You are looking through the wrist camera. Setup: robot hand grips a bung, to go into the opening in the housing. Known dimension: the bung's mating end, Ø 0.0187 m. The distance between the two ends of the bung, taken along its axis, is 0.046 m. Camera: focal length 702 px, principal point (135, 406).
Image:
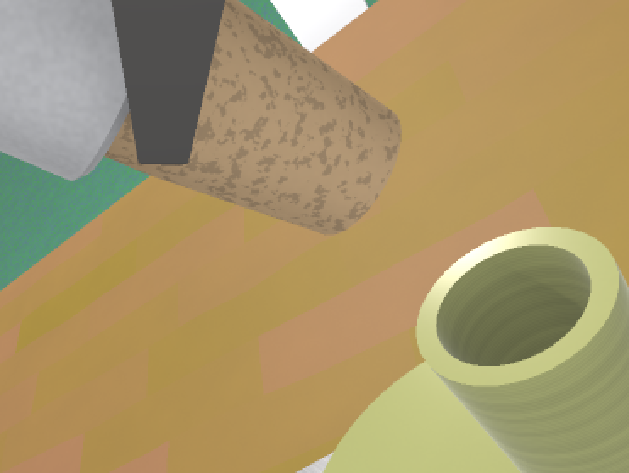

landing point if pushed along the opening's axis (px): (466, 323)
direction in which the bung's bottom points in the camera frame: [0.89, 0.28, 0.35]
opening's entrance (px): (508, 304)
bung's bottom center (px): (353, 173)
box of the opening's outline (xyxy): [436, 245, 590, 366]
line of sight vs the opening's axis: 42 degrees

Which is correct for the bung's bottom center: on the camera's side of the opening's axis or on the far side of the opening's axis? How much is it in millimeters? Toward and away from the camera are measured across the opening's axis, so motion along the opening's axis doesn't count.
far side, 1.0 mm

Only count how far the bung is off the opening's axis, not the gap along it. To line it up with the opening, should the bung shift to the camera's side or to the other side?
the camera's side
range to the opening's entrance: 10.9 cm
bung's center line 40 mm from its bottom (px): (22, 6)
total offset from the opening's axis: 5.6 mm
